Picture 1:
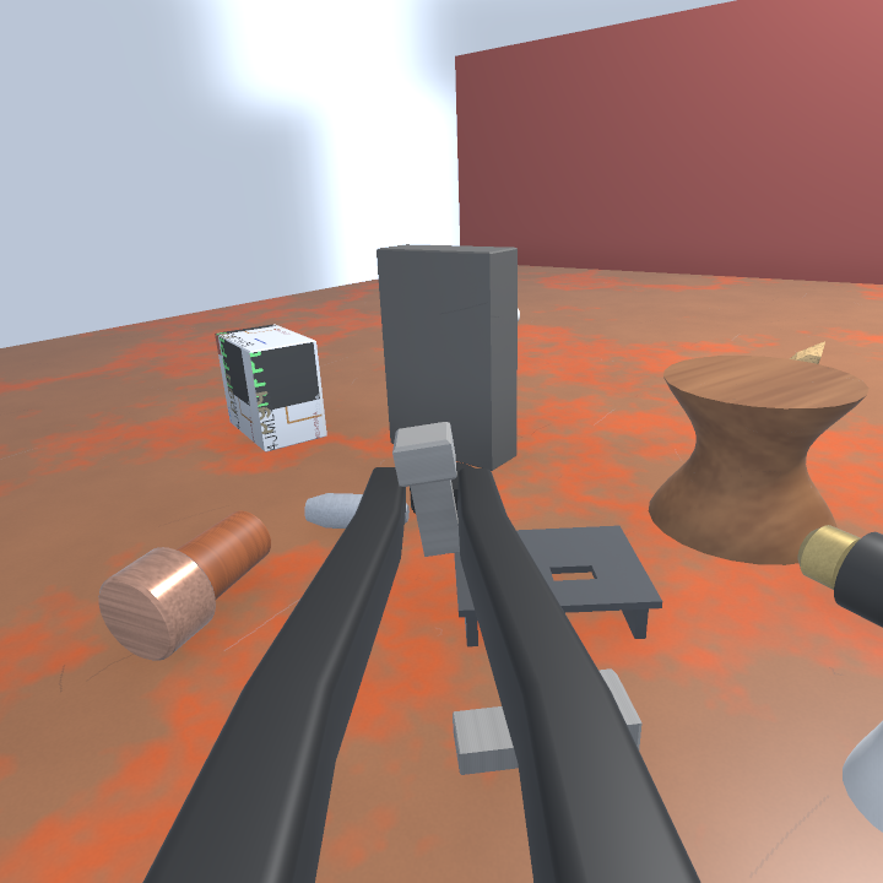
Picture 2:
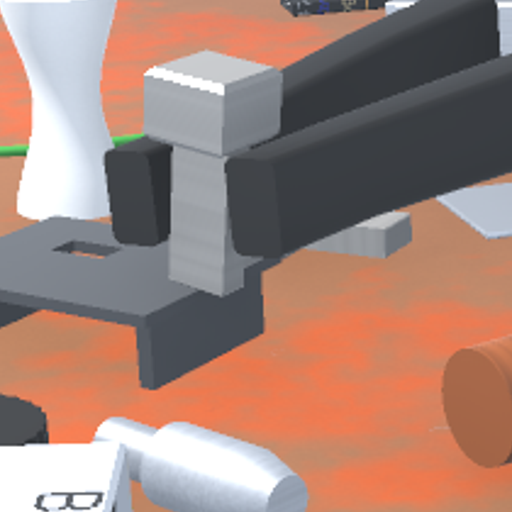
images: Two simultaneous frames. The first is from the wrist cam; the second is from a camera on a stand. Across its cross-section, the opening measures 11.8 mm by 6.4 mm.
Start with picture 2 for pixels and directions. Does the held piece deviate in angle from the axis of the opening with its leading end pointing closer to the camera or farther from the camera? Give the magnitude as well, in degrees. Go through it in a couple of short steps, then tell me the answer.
If it were straight, the held piece would be seen about 72° from end-on
It's seen about 68° from end-on
Its tail end leans 72 - 68 = 4° closer to the camera, so its leading end points farther from the camera
So: farther, 4°
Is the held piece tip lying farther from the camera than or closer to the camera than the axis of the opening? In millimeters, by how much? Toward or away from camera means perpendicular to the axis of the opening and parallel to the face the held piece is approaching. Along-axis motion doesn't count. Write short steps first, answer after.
Picture 2: leading end at [205, 284], opening at [87, 249]
Picture 1: leading end at [443, 549], opening at [573, 573]
Let g be the gap along the axis, d the offset away from picture 2's camera, and s the offset to the right in picture 2
s ≈ 19.6 mm
In picture 2 it looks -7.3 mm out along the axis: 0.96 g + 0.29 d - 0.01 s = -7.3
In picture 1 it looks -36.9 mm across the axis (right is positive): 0.8 d - 0.61 s = -36.9
Solving: g = 2.0 mm, d = -31.2 mm
So: closer, 31.2 mm
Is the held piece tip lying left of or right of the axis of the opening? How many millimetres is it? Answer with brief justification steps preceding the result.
Leading end at [205, 284], opening at [87, 249]
Gap along the axis ≈ 2.0 mm
Pushed straight in, it lands at [206, 296]
Its miss has a component of 115.0 px right
Scale that way ≈ 5.87 px/mm
Offset = 115.0 / 5.87 = 19.6 mm
So: right, 19.6 mm
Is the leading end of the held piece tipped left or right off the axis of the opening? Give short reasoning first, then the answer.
Leading end at [205, 284]
30 mm back along its center line: [212, 106]
If it were straight, that would be at [193, 103]
The difference has a component of 18.1 px right
At about 6.35 px/mm, that's 18.1 / 6.35 = 2.9 mm
Its tail end leans asin(2.9 / 30) = 6° that way, so its leading end points left
So: left
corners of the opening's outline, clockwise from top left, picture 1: [549, 567], [591, 565], [597, 578], [553, 580]
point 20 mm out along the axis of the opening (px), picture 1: [576, 508]
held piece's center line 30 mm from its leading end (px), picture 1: [425, 455]
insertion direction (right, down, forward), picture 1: [0.04, 0.93, 0.37]
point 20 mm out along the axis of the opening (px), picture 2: [77, 138]
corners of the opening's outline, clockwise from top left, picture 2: [50, 249], [73, 240], [124, 248], [101, 258]
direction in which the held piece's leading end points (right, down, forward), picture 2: [-0.05, 0.89, 0.46]
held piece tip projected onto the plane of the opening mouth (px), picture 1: [443, 555]
